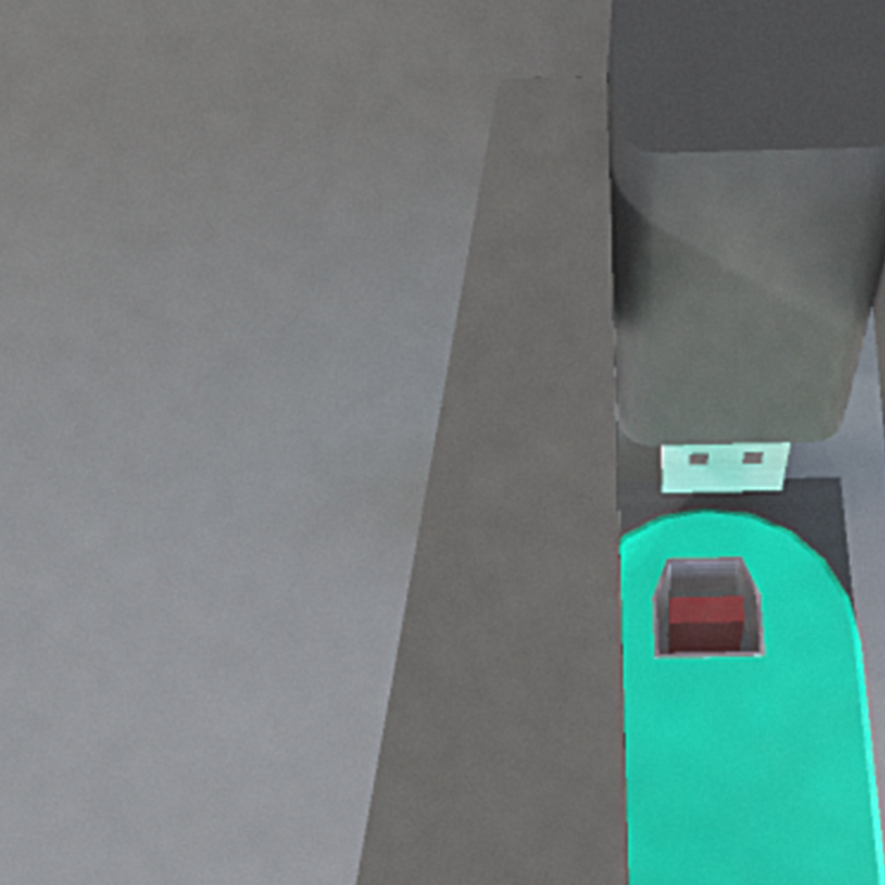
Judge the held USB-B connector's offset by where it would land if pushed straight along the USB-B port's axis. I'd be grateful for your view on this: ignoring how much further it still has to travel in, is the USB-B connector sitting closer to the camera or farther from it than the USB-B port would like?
farther
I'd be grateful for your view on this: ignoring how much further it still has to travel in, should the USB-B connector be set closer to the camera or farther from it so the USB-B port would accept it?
closer
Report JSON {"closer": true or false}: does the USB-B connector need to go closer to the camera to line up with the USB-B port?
{"closer": true}
